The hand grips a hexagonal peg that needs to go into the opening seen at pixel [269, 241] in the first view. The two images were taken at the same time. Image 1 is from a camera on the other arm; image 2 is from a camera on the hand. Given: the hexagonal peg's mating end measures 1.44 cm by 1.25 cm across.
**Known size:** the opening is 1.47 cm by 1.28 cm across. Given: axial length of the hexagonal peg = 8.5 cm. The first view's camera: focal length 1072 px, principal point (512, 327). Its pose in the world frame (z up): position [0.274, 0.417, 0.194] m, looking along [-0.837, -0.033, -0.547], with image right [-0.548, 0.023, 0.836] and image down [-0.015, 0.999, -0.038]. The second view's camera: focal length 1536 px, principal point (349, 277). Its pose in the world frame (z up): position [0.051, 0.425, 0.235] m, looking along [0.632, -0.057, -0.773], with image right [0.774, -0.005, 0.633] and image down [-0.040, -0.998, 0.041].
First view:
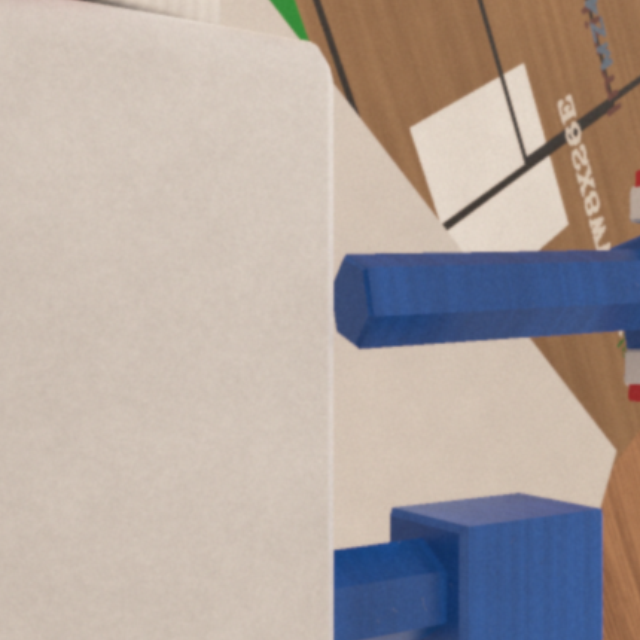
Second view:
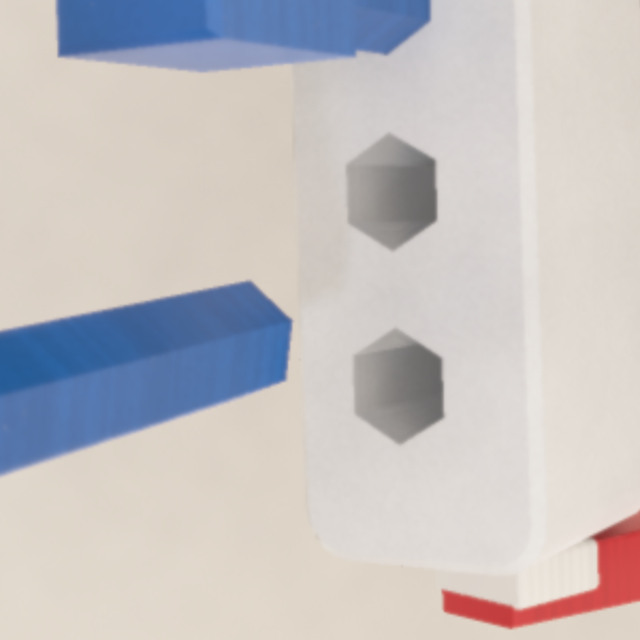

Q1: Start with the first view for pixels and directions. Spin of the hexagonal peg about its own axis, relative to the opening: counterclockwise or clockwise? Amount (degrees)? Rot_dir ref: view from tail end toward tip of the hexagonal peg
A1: clockwise, 11°
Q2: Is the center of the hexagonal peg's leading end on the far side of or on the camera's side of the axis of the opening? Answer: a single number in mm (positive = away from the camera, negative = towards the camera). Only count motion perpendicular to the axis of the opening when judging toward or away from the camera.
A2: +10.0
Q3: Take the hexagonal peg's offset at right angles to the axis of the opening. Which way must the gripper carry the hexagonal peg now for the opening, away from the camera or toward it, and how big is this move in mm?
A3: Toward the camera, 10.0 mm.
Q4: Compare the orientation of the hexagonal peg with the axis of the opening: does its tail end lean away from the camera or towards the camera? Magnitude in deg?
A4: towards, 3°
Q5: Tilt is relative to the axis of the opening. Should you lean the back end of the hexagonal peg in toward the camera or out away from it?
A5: away
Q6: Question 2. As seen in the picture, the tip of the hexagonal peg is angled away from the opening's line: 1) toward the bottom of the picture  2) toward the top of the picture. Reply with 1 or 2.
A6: 1
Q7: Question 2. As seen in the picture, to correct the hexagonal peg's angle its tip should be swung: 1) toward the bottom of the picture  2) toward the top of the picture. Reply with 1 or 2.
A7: 2
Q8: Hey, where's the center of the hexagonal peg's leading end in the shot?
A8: (349, 301)
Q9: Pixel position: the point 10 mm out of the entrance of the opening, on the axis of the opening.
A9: (338, 245)
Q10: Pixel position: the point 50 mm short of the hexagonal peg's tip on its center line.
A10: (613, 290)
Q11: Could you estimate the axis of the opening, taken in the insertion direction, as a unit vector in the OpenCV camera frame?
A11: [-0.80, 0.00, -0.60]
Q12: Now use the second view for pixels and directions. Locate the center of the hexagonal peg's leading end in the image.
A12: (246, 339)
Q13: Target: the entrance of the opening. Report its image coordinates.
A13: (397, 386)
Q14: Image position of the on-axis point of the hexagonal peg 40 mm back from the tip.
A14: (24, 398)
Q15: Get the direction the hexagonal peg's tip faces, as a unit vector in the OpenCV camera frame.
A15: [0.47, -0.10, 0.88]
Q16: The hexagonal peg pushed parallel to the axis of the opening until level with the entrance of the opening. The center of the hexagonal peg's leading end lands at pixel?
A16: (324, 327)
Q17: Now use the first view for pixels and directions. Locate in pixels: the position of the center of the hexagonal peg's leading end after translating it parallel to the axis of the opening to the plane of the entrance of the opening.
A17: (237, 299)
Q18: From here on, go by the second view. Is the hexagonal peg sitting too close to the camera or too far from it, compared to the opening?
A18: Too far
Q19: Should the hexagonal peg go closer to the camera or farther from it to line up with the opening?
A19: Closer
